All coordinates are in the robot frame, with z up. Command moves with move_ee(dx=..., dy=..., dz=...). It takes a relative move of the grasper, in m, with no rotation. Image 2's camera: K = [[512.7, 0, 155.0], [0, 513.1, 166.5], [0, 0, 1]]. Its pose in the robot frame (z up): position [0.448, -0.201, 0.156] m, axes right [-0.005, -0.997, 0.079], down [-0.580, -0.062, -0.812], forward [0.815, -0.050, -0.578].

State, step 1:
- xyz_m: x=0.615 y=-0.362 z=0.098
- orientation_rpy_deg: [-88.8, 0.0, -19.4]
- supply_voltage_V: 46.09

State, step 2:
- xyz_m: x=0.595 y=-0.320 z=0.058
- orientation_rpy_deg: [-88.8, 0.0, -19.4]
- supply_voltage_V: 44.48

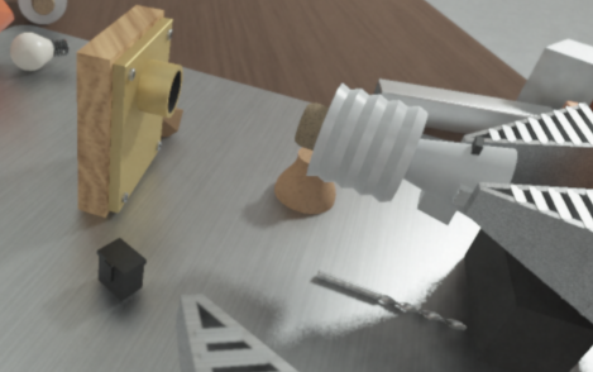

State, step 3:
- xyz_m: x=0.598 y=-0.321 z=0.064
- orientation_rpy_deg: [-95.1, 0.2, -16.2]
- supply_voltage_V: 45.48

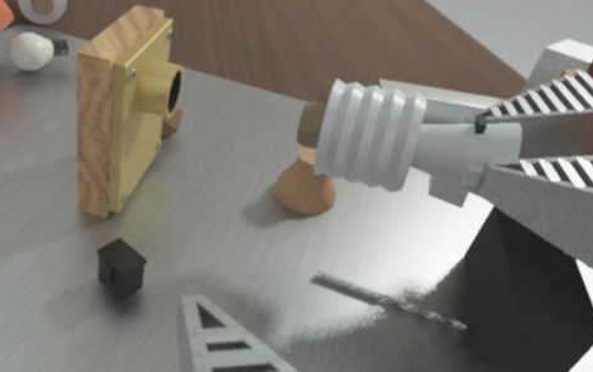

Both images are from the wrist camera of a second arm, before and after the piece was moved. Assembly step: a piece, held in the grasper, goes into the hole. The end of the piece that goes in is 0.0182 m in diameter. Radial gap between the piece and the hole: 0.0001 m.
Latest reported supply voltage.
45.48 V
